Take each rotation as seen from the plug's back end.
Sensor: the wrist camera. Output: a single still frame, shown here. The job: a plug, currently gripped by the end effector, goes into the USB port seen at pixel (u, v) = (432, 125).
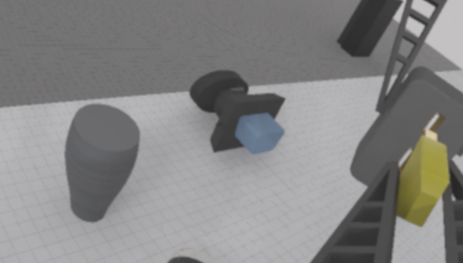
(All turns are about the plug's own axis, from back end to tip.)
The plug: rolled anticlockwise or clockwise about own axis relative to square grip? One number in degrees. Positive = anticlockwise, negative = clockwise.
-28
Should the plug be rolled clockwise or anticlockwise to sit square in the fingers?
anticlockwise
